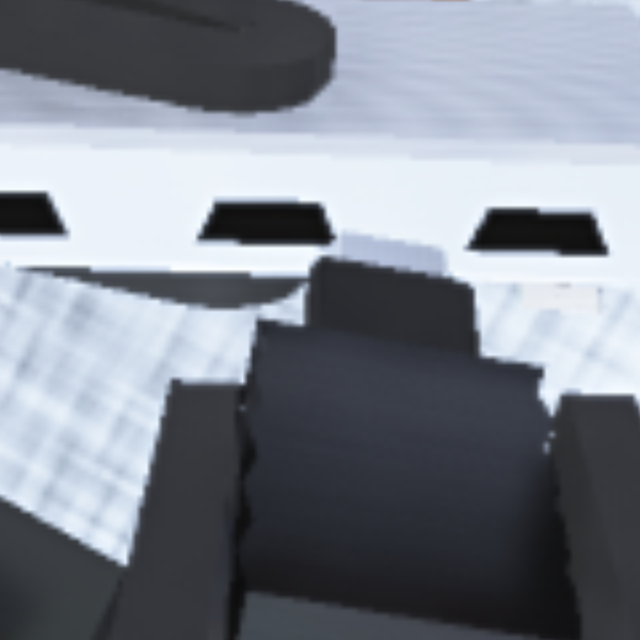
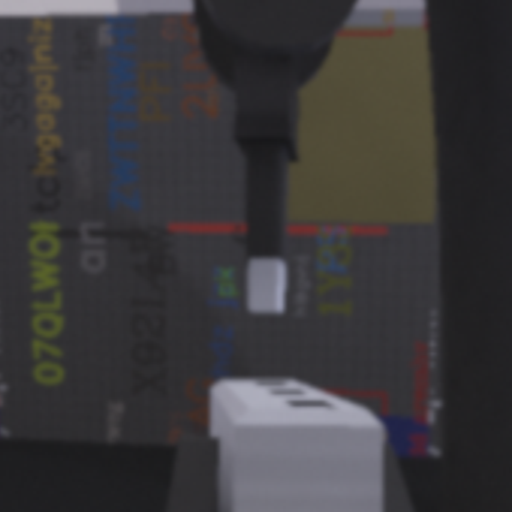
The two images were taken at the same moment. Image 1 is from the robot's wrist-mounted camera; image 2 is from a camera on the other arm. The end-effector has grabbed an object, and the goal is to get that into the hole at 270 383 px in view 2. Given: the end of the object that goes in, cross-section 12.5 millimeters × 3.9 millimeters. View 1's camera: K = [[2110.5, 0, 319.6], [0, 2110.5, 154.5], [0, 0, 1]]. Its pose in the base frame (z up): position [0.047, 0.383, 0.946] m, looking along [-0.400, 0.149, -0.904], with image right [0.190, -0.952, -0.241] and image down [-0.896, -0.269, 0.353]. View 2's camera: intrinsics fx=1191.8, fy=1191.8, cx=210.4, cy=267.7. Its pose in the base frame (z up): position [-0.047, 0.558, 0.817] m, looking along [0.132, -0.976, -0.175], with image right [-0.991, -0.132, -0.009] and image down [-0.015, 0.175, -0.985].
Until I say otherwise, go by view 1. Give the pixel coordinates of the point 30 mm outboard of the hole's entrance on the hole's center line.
(570, 397)
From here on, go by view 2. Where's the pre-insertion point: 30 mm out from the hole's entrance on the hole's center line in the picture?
(273, 178)
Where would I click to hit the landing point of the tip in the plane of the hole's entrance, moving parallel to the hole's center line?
(265, 388)
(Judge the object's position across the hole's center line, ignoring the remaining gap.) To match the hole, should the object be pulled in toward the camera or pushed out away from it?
Pushed out
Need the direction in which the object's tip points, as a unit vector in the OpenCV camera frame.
[-0.01, 1.00, -0.06]
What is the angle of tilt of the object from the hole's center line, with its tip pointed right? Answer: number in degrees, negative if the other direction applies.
0
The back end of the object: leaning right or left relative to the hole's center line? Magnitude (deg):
0°
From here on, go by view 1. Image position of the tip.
(388, 258)
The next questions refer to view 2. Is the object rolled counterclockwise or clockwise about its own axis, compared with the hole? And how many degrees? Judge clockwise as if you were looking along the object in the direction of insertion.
9° clockwise
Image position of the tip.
(266, 311)
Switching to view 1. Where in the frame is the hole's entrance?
(539, 231)
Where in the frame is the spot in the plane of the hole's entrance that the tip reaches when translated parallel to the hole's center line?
(386, 208)
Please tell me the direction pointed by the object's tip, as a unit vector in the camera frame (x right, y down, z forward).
[0.01, -0.40, 0.92]
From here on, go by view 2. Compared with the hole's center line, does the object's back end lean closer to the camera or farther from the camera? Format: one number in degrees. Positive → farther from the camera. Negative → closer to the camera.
0
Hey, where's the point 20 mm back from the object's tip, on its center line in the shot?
(268, 163)
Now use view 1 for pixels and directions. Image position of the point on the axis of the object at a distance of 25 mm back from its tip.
(393, 405)
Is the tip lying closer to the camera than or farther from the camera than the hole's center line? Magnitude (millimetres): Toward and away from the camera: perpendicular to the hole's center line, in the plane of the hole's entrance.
4.1 mm closer
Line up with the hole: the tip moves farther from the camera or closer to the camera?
Farther
